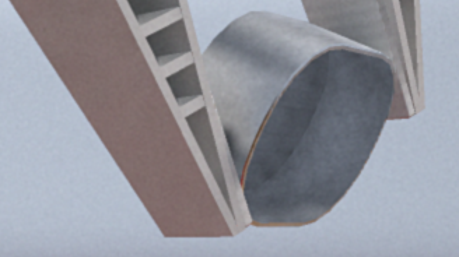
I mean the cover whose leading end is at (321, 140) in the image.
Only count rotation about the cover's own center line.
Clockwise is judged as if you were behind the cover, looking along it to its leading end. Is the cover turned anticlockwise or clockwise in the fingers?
anticlockwise

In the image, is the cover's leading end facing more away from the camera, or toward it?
toward

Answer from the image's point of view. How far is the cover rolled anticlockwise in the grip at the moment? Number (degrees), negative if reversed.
-28

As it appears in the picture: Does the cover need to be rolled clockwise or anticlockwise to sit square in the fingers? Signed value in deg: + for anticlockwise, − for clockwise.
28

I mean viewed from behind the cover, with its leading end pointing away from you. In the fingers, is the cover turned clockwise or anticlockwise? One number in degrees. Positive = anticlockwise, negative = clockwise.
28
